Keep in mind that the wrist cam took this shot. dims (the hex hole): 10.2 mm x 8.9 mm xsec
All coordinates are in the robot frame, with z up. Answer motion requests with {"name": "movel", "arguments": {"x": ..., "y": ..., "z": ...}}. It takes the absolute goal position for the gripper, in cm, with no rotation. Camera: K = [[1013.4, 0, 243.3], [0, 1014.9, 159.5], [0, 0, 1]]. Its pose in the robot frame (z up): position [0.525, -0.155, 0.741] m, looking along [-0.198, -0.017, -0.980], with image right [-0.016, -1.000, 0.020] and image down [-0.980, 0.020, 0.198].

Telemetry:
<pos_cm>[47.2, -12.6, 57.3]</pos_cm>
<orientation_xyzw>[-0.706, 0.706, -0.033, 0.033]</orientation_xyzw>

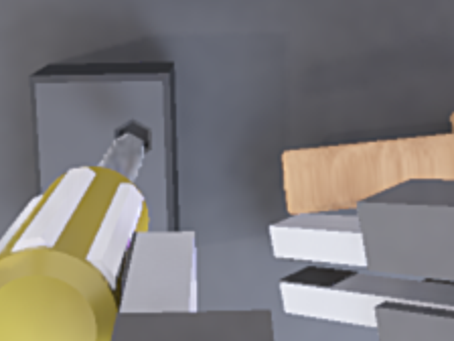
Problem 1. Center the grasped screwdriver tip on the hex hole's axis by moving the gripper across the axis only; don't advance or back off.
{"name": "movel", "arguments": {"x": 47.2, "y": -12.6, "z": 57.3}}
